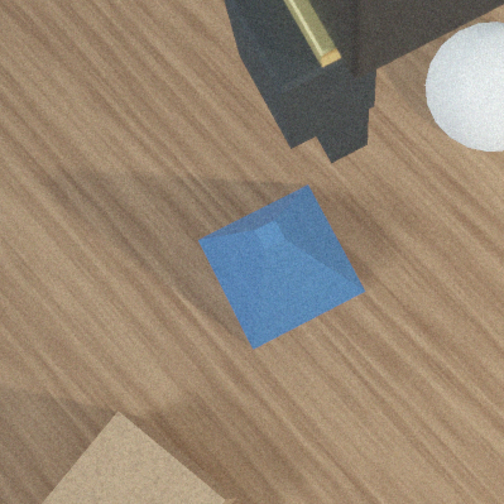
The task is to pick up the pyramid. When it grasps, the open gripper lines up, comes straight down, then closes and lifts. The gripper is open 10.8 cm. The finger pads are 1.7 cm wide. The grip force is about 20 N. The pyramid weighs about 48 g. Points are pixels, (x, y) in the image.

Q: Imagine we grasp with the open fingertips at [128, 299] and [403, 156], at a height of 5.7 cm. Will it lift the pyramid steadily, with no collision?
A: No.
